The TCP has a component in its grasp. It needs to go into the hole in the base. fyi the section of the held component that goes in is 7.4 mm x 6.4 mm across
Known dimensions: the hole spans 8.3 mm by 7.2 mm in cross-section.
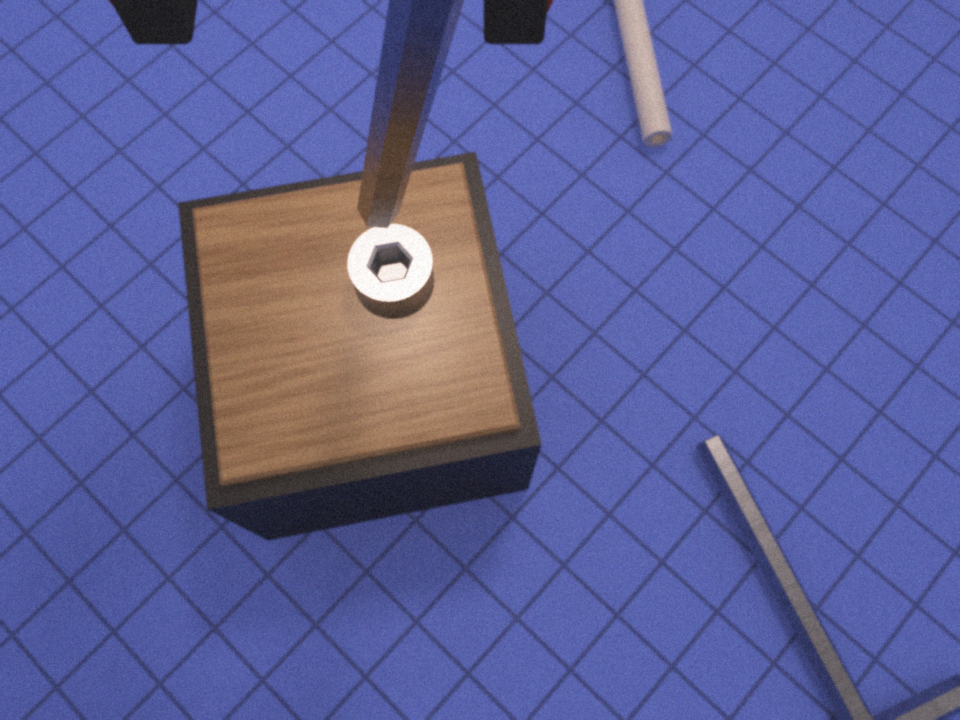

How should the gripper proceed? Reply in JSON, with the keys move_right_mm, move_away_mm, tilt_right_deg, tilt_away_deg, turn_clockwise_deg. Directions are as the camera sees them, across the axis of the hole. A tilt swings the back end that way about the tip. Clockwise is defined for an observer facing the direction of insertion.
{"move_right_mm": 0.0, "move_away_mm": 0.3, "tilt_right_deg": -8, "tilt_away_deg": 12, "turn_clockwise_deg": -11}
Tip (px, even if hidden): [378, 210]
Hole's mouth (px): [389, 261]
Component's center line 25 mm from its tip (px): [390, 157]
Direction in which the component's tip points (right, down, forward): [-0.19, 0.15, 0.97]
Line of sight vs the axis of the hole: 26 degrees
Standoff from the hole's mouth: 21.7 mm
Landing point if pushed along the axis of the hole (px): [390, 263]
